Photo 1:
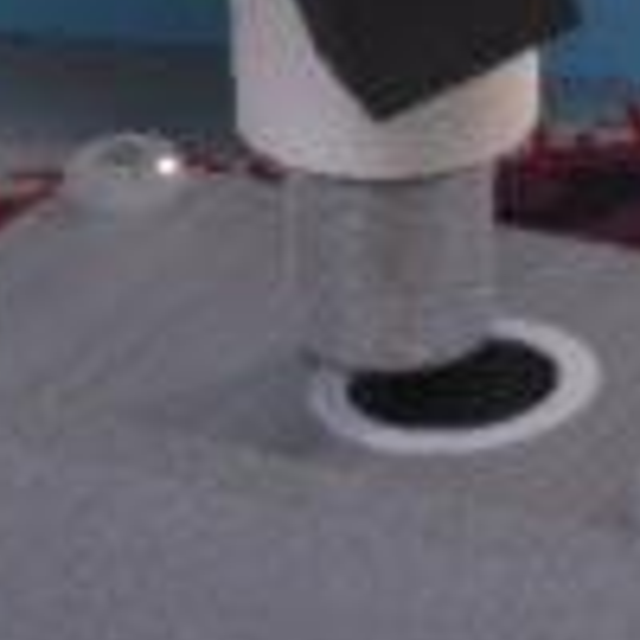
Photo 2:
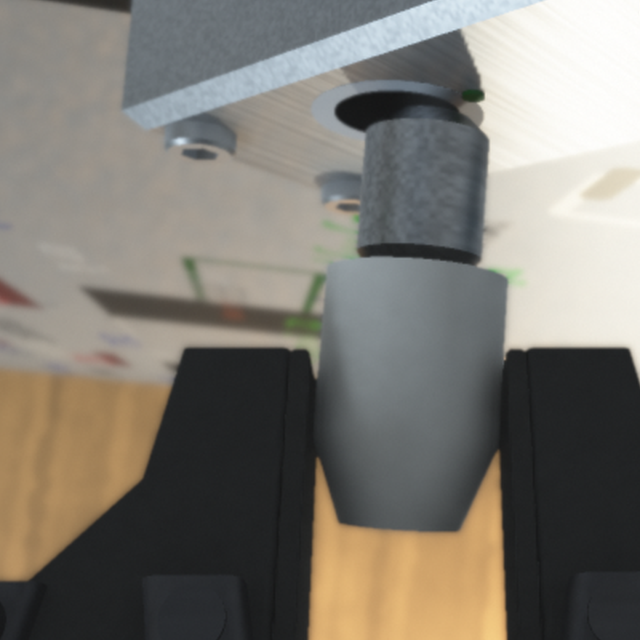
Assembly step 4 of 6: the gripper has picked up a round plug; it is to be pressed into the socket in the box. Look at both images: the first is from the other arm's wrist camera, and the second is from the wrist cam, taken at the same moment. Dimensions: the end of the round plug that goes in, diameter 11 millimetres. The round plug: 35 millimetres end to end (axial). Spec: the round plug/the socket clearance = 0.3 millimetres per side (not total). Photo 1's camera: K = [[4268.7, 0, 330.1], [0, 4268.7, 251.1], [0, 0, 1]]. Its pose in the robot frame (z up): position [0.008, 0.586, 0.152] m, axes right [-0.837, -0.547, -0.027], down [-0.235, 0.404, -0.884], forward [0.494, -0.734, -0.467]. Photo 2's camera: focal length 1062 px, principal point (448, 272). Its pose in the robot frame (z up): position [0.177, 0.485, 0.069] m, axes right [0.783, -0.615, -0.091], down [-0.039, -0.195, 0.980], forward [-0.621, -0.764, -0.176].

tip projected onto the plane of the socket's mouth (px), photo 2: (429, 106)
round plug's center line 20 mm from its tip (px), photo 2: (412, 343)
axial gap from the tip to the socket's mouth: 1.4 mm
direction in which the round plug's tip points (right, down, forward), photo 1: [0.03, 0.89, 0.45]
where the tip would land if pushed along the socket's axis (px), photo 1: (395, 371)
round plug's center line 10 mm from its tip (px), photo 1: (388, 182)
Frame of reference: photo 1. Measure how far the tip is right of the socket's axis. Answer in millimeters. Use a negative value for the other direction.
-3.1
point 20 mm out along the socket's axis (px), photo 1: (420, 41)
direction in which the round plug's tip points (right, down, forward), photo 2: [0.07, -0.98, 0.17]
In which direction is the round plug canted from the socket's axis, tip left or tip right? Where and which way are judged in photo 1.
left
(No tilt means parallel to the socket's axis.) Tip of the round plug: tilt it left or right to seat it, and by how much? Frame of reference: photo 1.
Right by 4°
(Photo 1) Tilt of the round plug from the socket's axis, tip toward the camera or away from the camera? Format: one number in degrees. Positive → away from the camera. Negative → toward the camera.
1
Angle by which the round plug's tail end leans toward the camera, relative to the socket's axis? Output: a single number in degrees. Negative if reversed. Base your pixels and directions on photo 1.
1
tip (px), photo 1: (393, 348)
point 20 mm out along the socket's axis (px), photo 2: (389, 330)
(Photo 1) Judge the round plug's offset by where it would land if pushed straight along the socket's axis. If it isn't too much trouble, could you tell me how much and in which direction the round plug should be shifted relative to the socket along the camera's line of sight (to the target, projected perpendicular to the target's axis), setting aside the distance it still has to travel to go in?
2.1 mm toward the camera
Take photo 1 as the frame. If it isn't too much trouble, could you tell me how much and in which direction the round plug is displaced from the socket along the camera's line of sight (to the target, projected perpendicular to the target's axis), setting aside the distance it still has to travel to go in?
2.1 mm away from the camera
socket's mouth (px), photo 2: (397, 114)
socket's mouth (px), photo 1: (453, 383)
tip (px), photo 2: (429, 120)
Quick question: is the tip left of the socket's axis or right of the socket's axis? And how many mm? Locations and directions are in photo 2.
2.8 mm right
